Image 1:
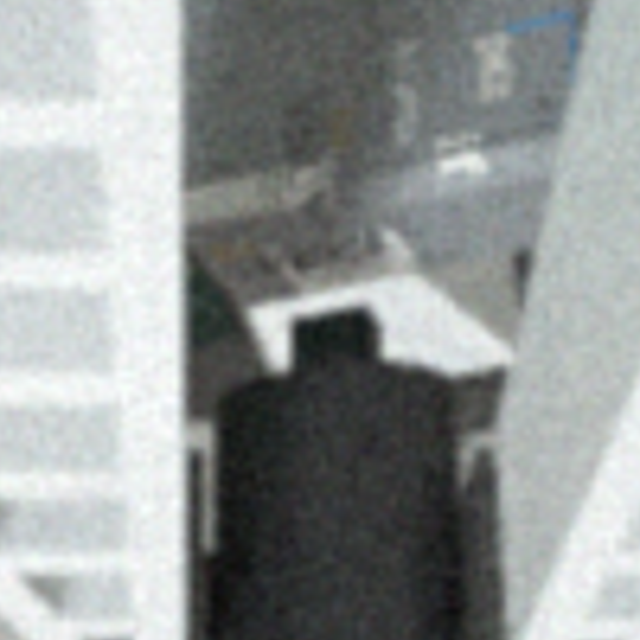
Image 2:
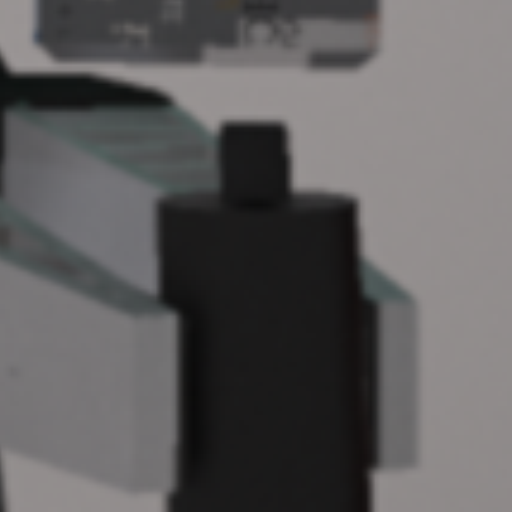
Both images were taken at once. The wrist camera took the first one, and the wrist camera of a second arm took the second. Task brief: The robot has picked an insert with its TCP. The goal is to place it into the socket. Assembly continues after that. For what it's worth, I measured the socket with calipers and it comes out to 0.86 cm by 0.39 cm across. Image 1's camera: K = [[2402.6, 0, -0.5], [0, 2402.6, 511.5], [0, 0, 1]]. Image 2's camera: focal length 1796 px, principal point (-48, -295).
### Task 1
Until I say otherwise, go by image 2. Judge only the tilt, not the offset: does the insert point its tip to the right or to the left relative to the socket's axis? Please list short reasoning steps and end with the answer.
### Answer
Tip at (252, 121)
30 mm back along its center line: (265, 416)
If it were straight, that would be at (252, 415)
The difference has a component of 12.7 px to the right
At about 9.7 px/mm, that's 12.7 / 9.7 = 1.3 mm
Its rear end leans asin(1.3 / 30) = 2° that way, so its tip points to the left
Answer: left
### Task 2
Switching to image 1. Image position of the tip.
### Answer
(335, 314)
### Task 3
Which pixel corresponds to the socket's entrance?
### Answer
(333, 251)
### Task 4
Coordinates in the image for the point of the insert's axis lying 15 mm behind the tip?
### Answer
(333, 478)
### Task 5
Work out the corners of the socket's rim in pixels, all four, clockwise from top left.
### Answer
(278, 251), (374, 229), (389, 251), (295, 272)
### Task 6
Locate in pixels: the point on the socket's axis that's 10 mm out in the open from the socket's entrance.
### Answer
(337, 355)
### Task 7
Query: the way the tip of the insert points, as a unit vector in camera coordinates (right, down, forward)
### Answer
[0.07, -0.92, 0.39]
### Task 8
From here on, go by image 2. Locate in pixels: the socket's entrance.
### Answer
(252, 62)
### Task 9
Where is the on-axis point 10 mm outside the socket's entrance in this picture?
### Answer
(252, 158)
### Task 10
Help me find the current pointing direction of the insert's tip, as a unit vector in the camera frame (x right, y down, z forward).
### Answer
[-0.02, -0.99, 0.12]
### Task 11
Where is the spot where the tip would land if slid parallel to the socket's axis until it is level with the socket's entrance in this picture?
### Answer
(252, 62)
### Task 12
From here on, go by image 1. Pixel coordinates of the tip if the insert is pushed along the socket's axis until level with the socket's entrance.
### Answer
(333, 251)
